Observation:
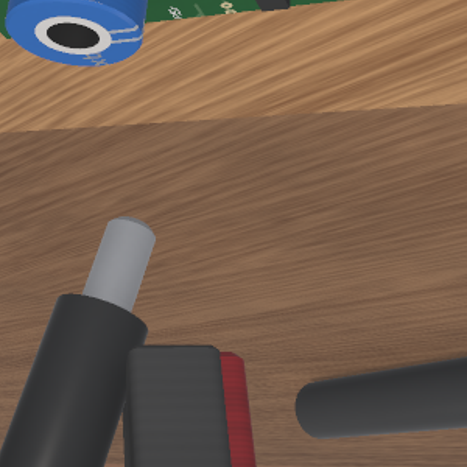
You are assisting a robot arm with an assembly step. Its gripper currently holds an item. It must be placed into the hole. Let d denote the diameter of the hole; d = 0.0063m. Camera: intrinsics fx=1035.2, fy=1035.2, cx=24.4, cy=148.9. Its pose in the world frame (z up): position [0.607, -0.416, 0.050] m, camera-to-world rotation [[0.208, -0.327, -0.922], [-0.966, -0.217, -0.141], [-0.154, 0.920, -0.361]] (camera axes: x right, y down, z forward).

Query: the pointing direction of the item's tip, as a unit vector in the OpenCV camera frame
[0.35, -0.84, 0.42]
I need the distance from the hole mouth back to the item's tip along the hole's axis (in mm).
21.3
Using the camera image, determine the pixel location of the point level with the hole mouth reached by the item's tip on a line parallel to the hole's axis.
(154, 53)
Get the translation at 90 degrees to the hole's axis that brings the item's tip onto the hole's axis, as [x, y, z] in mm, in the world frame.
[-0.6, 9.8, 0.0]
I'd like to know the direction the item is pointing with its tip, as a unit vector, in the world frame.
[-0.04, -0.21, -0.98]
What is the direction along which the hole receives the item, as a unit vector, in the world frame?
[0.00, 0.00, -1.00]
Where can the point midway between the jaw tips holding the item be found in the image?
(40, 369)
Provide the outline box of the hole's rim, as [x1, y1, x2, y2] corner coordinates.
[46, 22, 99, 48]
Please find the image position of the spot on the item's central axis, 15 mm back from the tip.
(89, 351)
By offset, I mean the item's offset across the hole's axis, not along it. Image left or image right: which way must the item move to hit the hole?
Image left
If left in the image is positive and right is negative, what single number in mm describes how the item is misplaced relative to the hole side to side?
-9.7 mm
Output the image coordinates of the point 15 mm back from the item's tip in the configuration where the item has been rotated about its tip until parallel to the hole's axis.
(117, 361)
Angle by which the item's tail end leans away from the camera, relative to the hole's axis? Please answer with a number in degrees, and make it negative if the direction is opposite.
-5.0
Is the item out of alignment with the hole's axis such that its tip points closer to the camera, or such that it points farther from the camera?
Farther
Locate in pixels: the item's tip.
(133, 225)
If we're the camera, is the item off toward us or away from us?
away from us
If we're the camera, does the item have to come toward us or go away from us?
toward us
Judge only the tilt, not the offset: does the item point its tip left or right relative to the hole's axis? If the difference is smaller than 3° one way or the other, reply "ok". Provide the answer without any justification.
Right
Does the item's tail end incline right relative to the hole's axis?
No
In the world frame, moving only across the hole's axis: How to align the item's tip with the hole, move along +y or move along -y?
+y
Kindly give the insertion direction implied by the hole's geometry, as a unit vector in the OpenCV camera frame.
[0.15, -0.92, 0.36]
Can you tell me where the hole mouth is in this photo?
(73, 35)
